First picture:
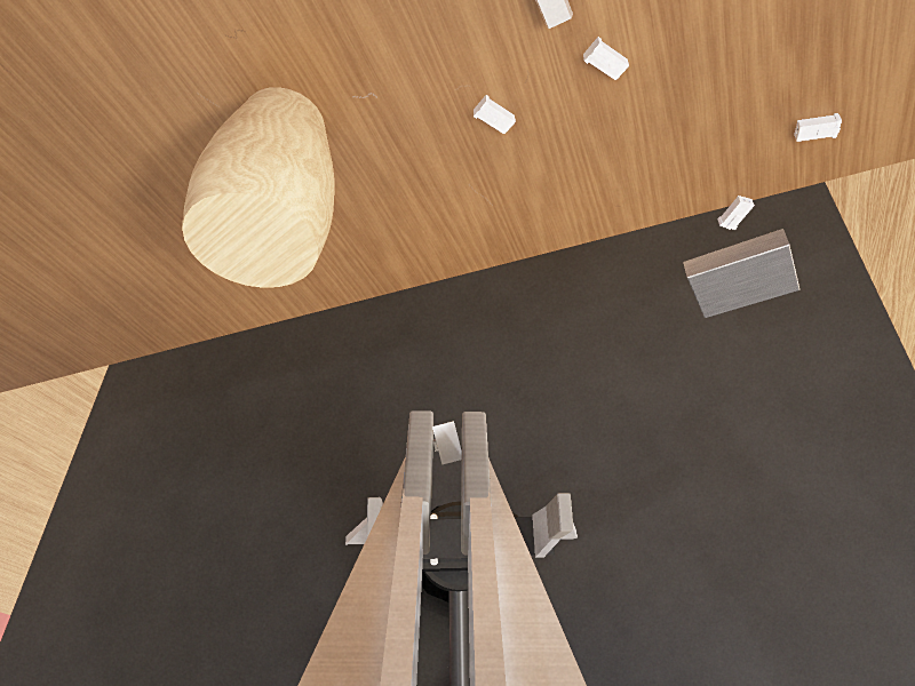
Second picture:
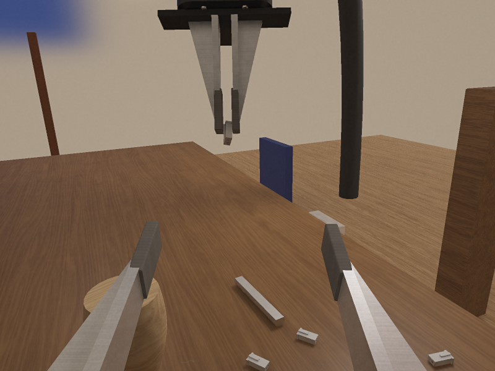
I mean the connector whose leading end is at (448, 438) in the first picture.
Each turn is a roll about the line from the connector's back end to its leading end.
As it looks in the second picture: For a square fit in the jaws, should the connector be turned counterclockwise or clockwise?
Counterclockwise
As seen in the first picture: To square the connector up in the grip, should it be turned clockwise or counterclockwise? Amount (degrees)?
Clockwise, 15°
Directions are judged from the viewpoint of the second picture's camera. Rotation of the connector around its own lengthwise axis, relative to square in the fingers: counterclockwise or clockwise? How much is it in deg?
Clockwise, 15°
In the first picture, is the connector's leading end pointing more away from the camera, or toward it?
Away
